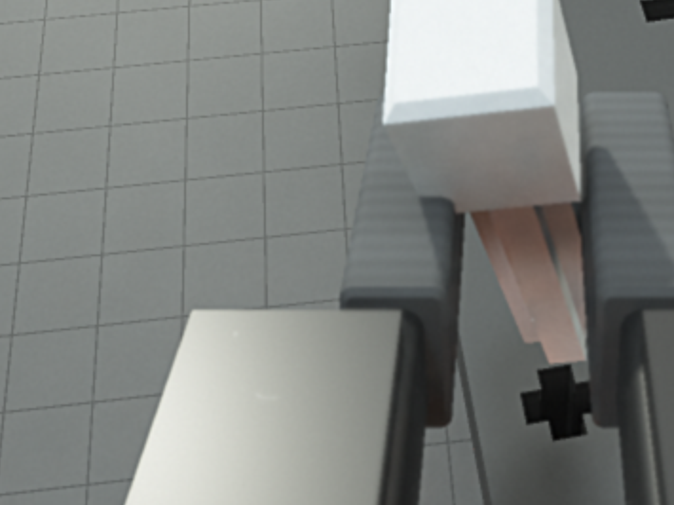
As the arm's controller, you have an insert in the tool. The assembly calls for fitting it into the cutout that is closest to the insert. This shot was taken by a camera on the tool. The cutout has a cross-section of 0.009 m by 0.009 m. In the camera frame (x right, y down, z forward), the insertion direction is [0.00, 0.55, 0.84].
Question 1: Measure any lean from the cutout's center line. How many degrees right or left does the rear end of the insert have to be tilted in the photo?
10° right.
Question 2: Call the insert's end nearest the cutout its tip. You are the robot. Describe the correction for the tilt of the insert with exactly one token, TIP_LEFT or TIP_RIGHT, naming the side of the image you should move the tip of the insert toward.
TIP_LEFT
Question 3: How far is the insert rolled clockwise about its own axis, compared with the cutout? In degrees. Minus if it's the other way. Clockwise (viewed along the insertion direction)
11
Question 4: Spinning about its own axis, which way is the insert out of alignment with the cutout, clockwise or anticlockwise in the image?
It's out clockwise.
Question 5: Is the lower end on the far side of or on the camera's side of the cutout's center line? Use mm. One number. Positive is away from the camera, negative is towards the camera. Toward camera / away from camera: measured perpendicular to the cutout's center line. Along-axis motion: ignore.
0
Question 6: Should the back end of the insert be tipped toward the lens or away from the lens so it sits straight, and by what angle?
Away from the lens, 3°
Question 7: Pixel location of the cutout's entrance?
(561, 401)
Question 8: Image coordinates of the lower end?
(566, 323)
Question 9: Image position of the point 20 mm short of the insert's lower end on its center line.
(531, 224)
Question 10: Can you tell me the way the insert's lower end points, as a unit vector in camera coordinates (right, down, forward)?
[0.18, 0.51, 0.84]
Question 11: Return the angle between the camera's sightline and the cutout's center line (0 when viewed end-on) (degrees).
25
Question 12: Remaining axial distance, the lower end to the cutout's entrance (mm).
19 mm
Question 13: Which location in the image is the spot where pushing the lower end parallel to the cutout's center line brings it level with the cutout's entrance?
(561, 400)
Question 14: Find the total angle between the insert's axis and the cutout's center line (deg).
11
